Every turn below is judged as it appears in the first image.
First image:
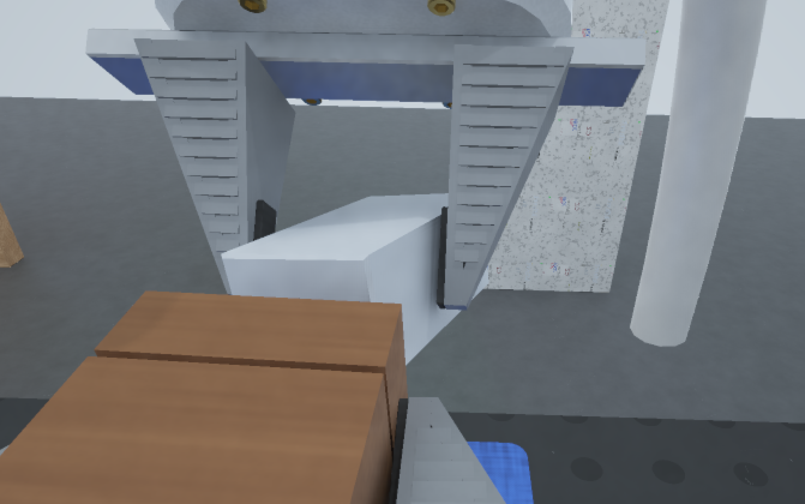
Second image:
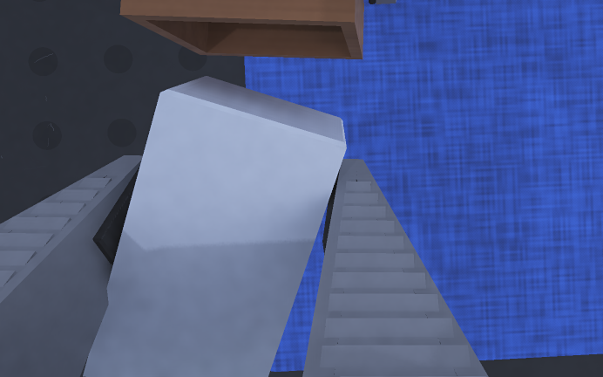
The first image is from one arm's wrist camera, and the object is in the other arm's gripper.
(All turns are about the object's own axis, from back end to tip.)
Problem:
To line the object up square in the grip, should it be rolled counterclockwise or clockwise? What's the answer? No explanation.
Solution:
clockwise
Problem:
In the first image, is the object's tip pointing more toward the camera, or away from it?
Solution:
toward
